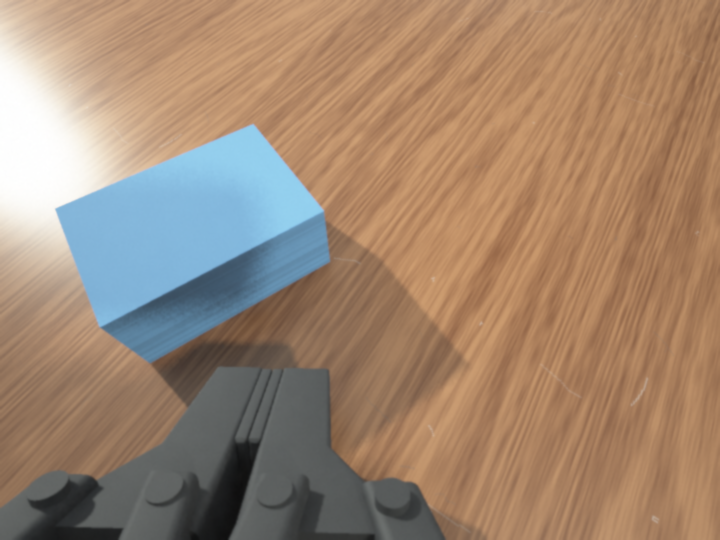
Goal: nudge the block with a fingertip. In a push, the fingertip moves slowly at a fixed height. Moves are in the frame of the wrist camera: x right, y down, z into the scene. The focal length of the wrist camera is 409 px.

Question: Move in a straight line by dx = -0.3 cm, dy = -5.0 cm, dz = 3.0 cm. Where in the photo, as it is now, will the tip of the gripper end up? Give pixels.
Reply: [288, 198]

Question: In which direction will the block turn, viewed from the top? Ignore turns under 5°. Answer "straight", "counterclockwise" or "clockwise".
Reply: counterclockwise

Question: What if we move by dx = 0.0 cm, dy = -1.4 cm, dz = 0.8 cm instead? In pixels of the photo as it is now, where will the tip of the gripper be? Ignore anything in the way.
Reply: [283, 339]
